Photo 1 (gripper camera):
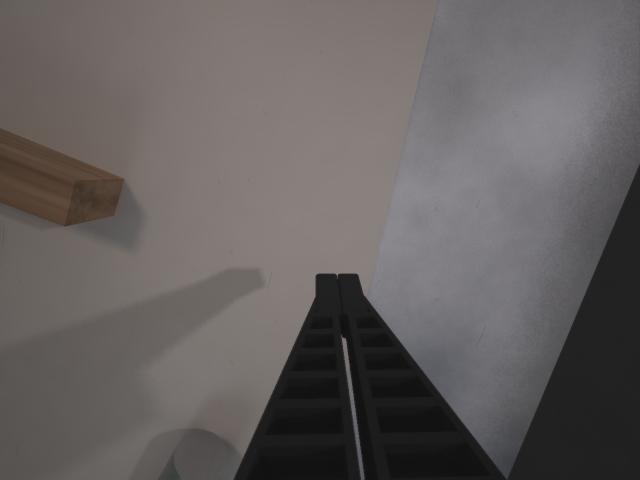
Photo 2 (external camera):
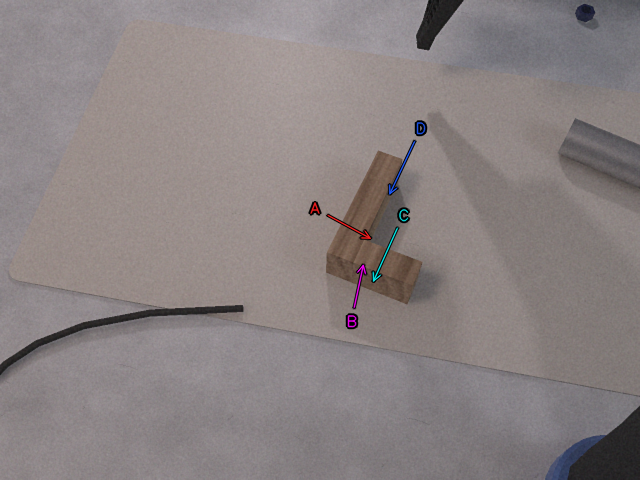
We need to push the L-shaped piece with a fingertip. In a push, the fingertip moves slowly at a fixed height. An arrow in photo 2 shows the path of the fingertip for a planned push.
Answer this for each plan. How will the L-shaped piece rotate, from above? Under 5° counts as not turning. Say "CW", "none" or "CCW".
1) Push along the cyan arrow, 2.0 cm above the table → CW
